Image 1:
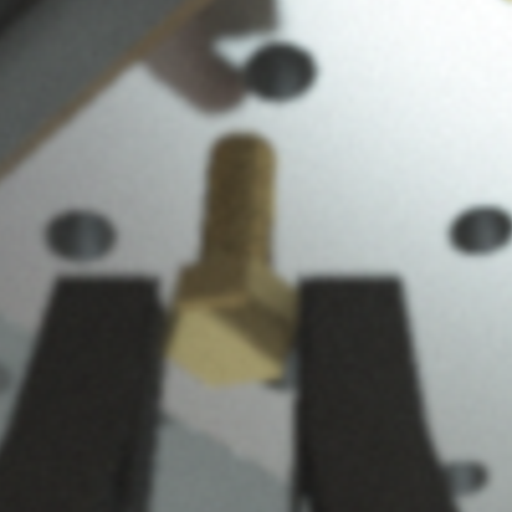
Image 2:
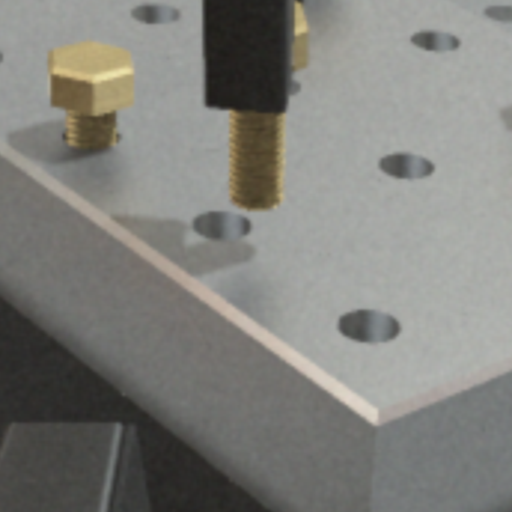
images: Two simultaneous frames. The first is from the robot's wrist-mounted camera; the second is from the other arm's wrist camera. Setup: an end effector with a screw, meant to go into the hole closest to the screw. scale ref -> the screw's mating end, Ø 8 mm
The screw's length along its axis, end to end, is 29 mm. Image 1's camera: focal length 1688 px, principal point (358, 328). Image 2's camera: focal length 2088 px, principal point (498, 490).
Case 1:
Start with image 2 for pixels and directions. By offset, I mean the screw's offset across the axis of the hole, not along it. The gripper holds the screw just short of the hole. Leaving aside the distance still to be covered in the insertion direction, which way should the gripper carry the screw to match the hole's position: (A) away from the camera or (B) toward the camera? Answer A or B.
A

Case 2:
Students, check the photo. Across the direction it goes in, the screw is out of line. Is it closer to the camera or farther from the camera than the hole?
Closer

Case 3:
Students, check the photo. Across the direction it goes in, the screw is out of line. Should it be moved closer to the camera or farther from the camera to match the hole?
Farther

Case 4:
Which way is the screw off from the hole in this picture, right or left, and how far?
Right, 5 mm

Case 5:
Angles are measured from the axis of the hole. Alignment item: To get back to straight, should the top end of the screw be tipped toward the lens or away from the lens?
The top end should be tipped 5° away from the lens.
